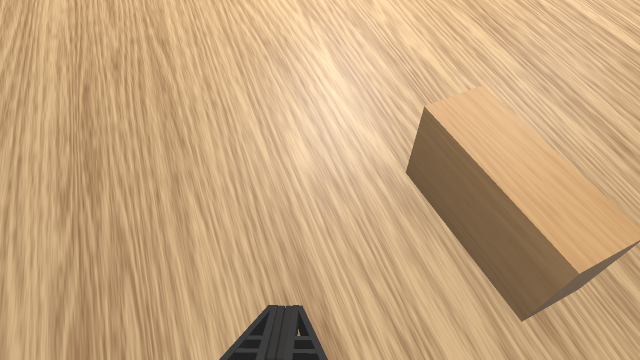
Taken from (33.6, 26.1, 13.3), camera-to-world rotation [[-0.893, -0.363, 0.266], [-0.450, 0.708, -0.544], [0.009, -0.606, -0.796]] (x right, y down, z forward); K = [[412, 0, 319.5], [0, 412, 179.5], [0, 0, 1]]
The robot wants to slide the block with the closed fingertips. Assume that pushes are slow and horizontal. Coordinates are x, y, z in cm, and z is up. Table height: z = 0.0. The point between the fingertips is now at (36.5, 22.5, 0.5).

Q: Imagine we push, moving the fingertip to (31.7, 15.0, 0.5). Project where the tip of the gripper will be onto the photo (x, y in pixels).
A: (494, 196)

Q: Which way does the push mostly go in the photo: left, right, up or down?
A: right

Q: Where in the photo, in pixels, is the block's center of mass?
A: (501, 197)

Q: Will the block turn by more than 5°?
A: Yes.
